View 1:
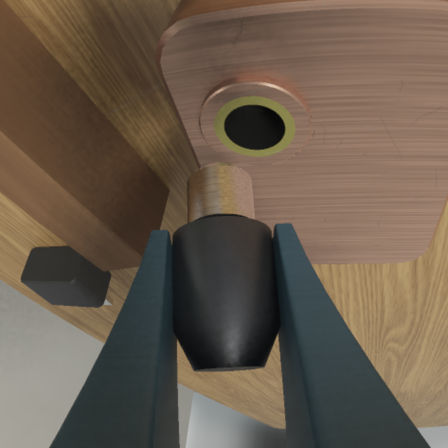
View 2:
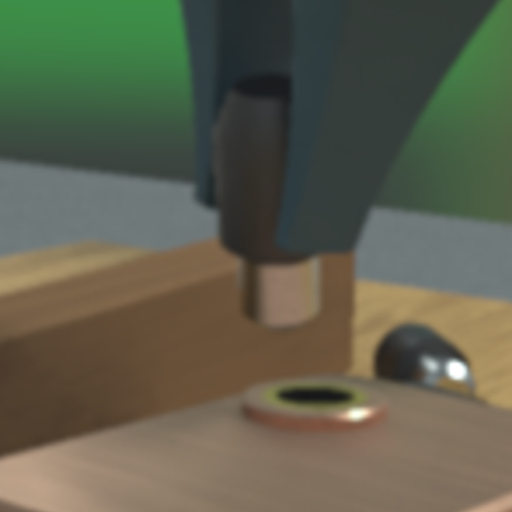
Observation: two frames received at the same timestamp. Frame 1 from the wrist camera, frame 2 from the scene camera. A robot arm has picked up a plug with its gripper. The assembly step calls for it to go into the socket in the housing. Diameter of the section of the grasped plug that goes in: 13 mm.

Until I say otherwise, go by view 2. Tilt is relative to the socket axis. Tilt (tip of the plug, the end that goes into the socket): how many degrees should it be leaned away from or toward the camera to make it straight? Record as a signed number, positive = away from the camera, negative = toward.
-14°
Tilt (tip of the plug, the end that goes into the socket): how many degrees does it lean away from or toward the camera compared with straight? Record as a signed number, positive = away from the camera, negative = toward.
14°
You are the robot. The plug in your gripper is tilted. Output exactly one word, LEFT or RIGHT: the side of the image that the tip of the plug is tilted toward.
RIGHT
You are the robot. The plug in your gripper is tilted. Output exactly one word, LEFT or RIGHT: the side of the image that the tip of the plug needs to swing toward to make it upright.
LEFT
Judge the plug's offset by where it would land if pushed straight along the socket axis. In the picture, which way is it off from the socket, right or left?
left
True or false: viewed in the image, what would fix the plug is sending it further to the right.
True
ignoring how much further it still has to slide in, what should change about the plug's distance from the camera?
make it closer
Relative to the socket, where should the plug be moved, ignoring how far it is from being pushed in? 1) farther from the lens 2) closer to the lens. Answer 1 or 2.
2
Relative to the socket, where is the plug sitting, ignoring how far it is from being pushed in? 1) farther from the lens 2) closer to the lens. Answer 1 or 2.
1
